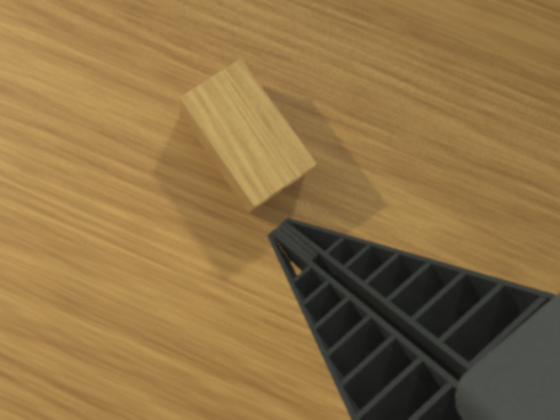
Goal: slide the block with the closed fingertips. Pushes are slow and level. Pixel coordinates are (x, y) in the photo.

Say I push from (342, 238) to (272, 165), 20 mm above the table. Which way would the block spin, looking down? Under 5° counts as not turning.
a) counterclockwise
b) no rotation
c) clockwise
b
